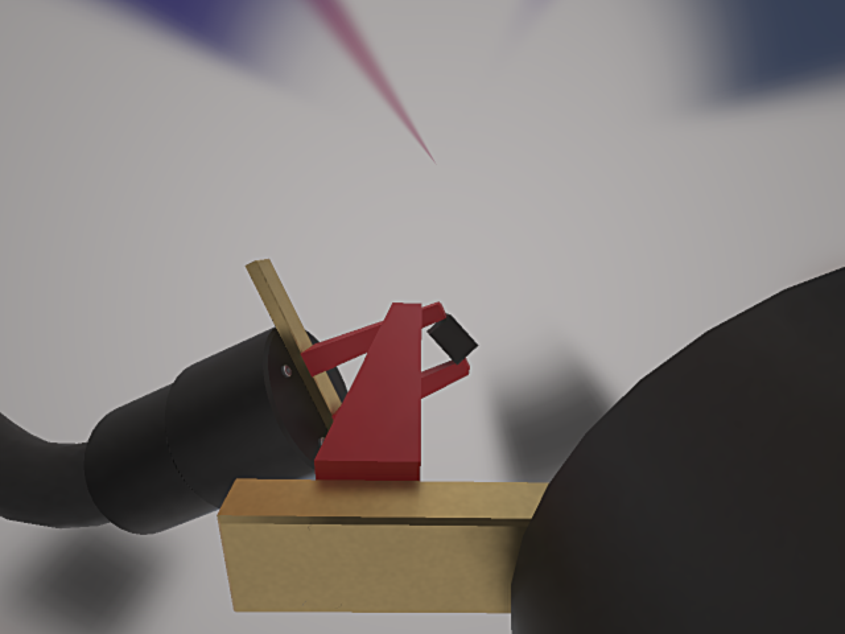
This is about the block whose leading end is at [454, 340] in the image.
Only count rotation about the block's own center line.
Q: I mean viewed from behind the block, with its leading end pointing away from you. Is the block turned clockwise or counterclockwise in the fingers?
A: Clockwise
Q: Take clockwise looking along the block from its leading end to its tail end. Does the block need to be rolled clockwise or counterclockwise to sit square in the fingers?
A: Clockwise
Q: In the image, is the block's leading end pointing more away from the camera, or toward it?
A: Toward
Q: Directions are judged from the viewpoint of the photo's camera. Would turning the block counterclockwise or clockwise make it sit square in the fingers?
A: Clockwise
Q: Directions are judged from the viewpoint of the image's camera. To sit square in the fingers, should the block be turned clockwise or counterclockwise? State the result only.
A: Clockwise
